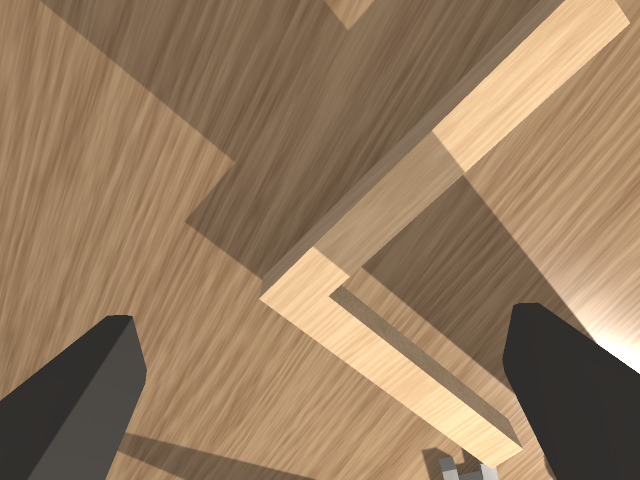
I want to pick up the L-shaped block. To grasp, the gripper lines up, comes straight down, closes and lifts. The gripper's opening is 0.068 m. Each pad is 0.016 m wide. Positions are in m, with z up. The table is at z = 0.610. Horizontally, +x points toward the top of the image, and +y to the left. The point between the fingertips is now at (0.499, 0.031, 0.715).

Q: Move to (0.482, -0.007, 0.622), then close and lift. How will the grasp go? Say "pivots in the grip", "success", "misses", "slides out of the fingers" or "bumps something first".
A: bumps something first
